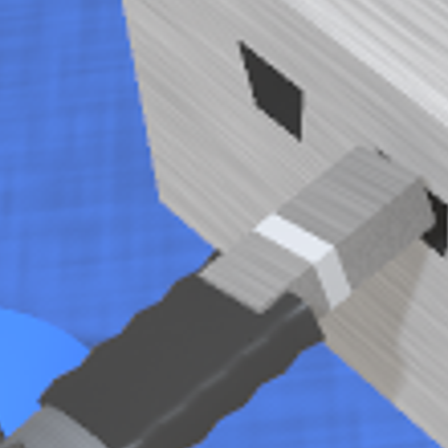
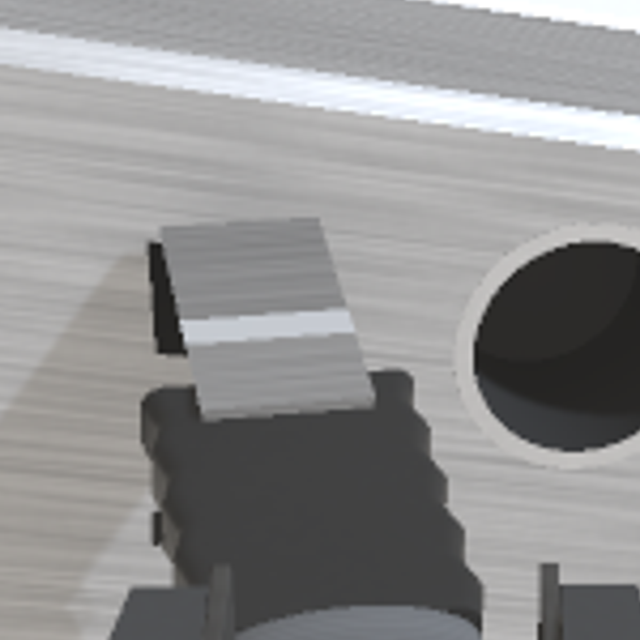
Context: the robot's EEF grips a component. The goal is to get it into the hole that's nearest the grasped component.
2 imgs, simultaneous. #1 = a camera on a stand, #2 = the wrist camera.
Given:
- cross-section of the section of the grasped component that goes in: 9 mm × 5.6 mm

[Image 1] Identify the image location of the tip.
(402,184)

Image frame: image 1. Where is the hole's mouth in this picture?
(416,208)

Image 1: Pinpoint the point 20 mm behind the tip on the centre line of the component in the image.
(219,334)

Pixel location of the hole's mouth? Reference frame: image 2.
(228,306)

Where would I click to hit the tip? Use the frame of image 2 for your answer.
(238,262)

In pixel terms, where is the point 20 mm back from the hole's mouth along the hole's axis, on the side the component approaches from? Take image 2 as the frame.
(272,454)

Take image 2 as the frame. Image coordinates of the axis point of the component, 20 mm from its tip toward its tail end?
(295,476)

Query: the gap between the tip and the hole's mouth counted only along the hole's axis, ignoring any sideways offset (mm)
1.0

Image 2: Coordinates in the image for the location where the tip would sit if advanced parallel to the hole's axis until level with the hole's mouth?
(236,256)

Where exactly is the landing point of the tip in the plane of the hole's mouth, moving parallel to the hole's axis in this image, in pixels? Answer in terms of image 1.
(412,179)

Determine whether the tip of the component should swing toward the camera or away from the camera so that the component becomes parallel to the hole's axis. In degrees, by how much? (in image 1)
5 degrees away

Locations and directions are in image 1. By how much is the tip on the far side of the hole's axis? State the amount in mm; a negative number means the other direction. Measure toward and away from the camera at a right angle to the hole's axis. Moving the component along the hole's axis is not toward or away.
-2.1

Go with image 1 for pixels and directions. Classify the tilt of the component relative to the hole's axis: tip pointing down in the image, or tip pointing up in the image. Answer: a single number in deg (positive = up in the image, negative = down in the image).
+11

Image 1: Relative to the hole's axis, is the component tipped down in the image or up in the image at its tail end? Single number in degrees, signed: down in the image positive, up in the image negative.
+11

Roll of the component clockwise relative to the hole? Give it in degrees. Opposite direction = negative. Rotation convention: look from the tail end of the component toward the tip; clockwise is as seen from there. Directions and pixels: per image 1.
-11

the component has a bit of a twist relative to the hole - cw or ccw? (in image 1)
ccw

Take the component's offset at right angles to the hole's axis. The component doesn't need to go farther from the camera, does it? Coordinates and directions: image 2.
Yes, it does.

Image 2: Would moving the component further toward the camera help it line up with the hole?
No
